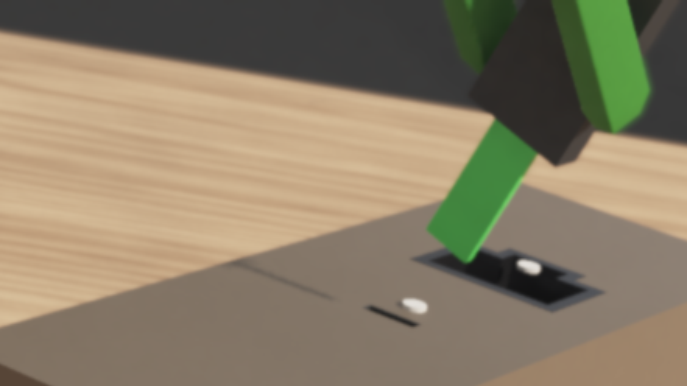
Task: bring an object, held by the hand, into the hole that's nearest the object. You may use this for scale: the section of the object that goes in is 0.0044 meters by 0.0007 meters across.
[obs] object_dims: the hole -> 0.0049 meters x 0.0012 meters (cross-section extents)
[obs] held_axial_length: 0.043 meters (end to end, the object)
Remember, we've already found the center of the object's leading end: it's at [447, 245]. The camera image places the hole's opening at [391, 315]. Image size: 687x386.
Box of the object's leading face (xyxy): [425, 228, 469, 263]
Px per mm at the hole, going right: 12.2
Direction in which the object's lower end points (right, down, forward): [-0.45, 0.75, 0.49]
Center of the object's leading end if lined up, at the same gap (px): [408, 228]
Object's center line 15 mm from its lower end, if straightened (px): [483, 65]

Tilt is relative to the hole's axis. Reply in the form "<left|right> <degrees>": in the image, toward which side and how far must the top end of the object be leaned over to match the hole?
left 19

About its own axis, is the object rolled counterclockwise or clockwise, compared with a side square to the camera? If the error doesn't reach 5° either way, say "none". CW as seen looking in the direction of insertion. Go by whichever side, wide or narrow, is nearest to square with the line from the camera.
Clockwise

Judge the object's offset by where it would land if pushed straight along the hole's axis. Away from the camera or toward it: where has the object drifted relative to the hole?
Toward it

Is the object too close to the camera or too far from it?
Too close

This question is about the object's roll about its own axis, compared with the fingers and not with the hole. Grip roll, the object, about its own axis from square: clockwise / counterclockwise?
Counterclockwise

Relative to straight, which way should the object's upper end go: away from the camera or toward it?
Its upper end should go away from the camera.

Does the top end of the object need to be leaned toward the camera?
No
